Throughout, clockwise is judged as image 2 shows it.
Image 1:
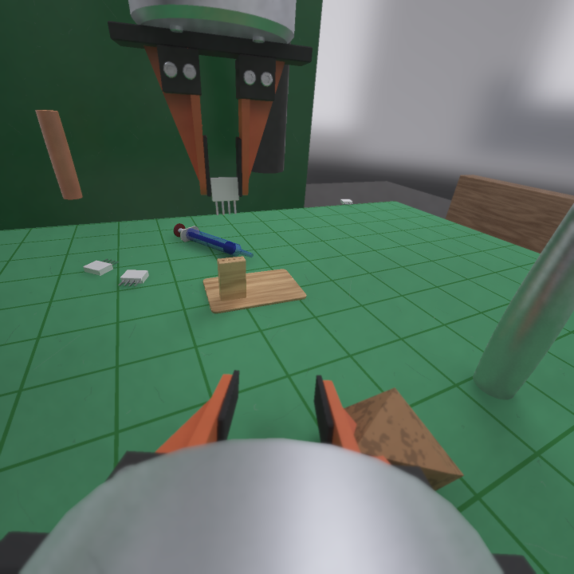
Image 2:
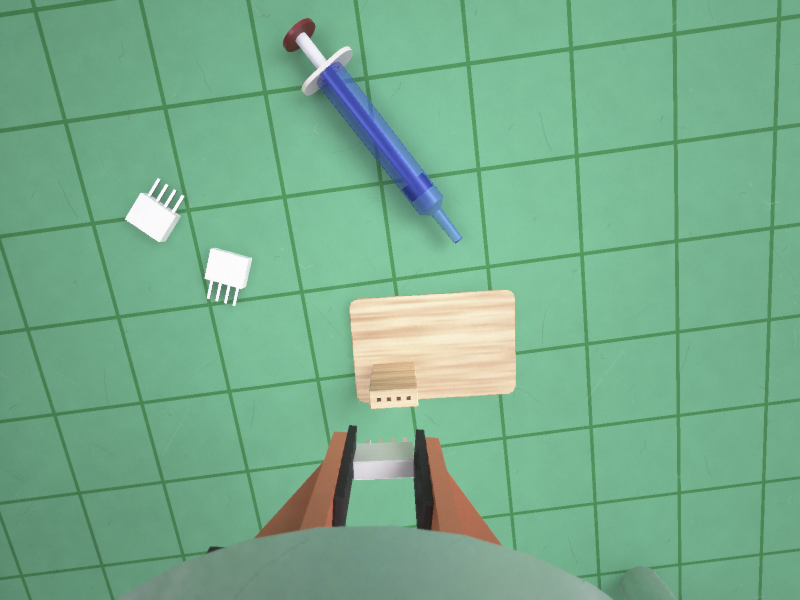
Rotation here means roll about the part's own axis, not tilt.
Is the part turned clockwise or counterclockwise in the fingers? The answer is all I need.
counterclockwise
